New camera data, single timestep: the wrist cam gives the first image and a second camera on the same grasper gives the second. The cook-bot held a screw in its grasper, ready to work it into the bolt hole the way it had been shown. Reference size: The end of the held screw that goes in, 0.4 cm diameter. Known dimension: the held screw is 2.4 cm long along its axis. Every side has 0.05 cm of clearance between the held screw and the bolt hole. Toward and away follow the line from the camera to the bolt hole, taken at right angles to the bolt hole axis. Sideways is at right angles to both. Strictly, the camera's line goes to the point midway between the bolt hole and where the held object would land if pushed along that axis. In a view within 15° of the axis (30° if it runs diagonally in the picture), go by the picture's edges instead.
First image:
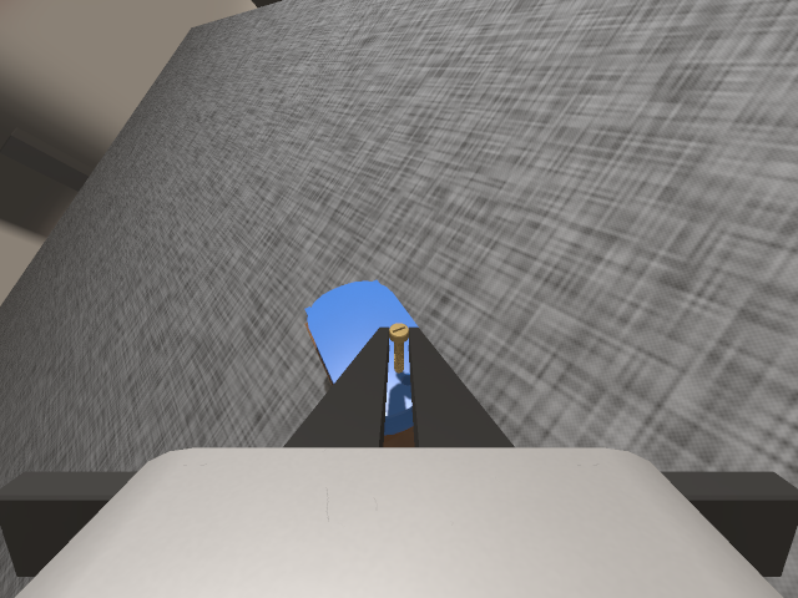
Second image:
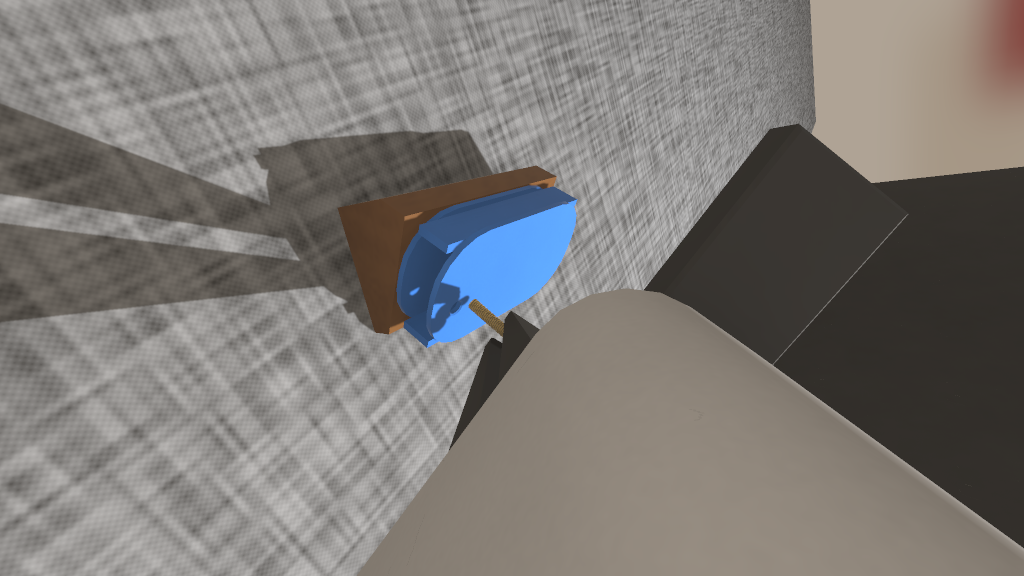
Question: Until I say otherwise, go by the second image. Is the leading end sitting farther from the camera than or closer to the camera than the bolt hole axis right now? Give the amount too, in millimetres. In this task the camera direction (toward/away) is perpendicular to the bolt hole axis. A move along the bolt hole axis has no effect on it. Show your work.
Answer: The second image: leading end at (472, 303), bolt hole at (456, 308)
The first image: leading end at (399, 369), bolt hole at (408, 379)
Let g be the gap along the axis, d the offset away from the second image's camera, and s the offset downward in the second image
s ≈ -4.4 mm
In the second image it looks 3.1 mm out along the axis: 0.89 g + 0.46 d + 0.01 s = 3.1
In the first image it looks 4.4 mm out along the axis: 0.54 g + 0.78 d - 0.31 s = 4.4
Solving: g = 2.4 mm, d = 2.3 mm
Final answer: farther, 2.3 mm

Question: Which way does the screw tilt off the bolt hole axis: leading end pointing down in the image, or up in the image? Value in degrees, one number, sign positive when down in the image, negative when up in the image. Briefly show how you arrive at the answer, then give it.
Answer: Leading end at (472, 303)
10 mm back along its center line: (494, 322)
If it were straight, that would be at (494, 320)
The difference has a component of 1.8 px down in the image
At about 3.13 px/mm, that's 1.8 / 3.13 = 0.6 mm
Its tail end leans asin(0.6 / 10) = 3° that way, so its leading end points up in the image
Final answer: -3

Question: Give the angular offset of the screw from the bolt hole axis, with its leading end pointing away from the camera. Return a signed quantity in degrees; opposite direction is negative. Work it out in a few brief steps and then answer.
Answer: If it were straight, the screw would be seen about 64° from end-on
It's seen about 69° from end-on
Its tail end leans 69 - 64 = 5° farther from the camera, so its leading end points closer to the camera
Final answer: -5

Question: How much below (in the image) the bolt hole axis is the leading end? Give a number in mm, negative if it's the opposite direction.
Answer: -4.4
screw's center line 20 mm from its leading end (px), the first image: (399, 336)
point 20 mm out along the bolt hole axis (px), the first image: (404, 350)
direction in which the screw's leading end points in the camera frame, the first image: [0.00, 0.75, 0.66]
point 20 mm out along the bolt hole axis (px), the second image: (502, 343)
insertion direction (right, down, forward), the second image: [-0.75, -0.53, 0.40]
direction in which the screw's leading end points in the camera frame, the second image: [-0.73, -0.60, 0.32]
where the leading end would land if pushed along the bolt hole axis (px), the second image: (467, 299)
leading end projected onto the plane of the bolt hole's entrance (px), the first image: (399, 372)
